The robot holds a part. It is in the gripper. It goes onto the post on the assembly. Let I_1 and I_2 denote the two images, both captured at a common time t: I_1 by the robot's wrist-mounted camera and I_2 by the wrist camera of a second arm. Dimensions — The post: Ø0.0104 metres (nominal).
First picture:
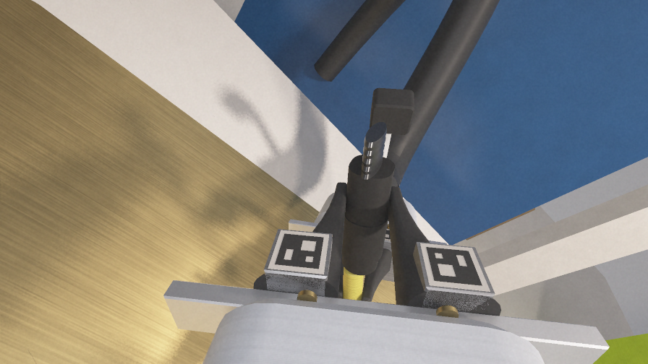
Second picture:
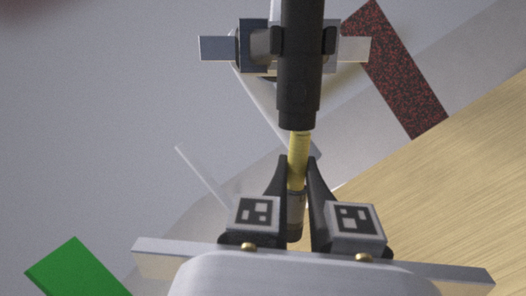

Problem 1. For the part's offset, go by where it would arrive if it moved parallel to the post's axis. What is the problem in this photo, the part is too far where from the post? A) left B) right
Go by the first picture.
B
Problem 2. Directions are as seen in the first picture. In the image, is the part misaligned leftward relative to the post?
No
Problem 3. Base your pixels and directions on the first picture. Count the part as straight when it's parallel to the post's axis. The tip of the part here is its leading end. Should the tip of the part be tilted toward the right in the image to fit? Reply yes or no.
yes
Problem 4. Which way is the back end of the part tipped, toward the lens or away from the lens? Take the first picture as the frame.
Toward the lens
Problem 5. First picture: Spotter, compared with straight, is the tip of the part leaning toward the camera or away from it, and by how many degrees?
Away from the camera, 4°
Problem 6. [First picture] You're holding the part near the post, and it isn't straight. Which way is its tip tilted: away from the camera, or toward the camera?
away
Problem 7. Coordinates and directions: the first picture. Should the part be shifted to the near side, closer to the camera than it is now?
Yes
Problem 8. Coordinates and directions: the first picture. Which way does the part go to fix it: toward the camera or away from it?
Toward the camera, 2 mm.
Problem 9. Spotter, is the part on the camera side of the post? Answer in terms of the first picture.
No
